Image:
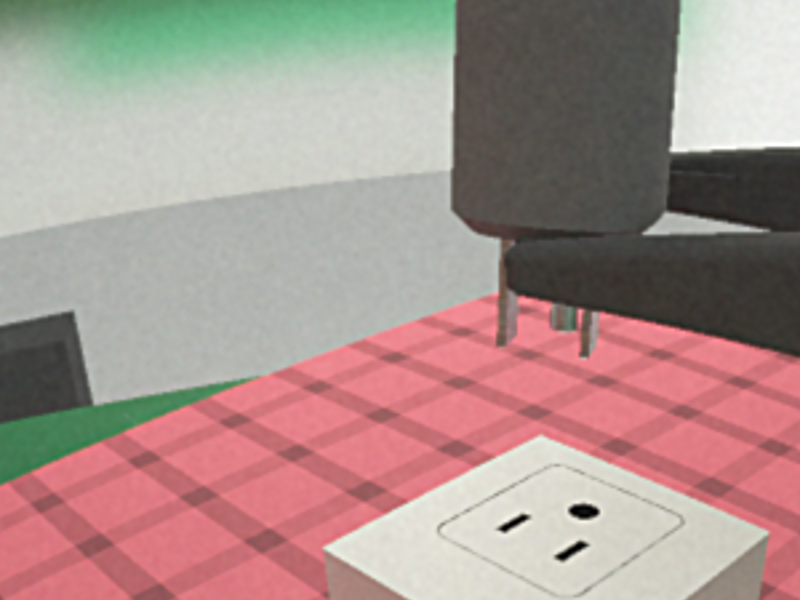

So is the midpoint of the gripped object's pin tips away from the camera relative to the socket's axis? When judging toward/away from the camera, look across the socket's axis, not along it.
Yes
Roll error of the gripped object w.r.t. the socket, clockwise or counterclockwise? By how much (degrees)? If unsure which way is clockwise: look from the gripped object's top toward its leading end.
27° counterclockwise
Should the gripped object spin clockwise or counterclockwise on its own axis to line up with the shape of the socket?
Clockwise
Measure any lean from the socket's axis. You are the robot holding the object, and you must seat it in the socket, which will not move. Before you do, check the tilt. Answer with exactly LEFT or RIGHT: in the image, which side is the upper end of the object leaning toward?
RIGHT
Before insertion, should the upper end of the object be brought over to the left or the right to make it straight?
left
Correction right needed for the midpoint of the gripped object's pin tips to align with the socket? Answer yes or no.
Yes
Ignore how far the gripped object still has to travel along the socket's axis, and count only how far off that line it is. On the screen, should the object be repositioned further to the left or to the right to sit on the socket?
It should be repositioned further to the right.
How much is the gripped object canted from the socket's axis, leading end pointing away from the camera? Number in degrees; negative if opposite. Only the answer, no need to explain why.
-5
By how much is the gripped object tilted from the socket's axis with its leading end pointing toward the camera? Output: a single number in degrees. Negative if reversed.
5
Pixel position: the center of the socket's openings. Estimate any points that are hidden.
[562, 524]
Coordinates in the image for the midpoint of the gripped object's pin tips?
[554, 339]
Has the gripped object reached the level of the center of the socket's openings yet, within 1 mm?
No
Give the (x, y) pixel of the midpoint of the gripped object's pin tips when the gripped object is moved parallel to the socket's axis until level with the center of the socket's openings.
[552, 514]
